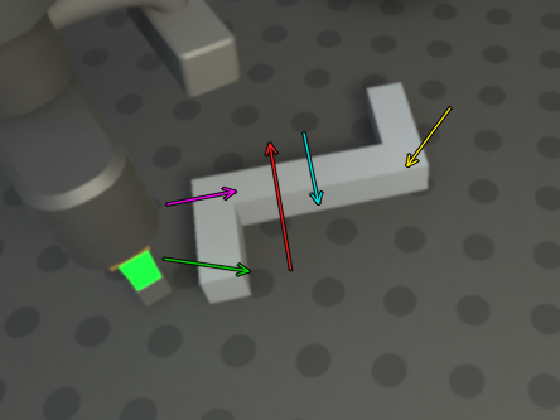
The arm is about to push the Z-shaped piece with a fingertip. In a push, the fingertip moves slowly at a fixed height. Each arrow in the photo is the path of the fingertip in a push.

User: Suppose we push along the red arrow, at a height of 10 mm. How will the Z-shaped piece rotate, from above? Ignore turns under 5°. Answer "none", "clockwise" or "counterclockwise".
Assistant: clockwise
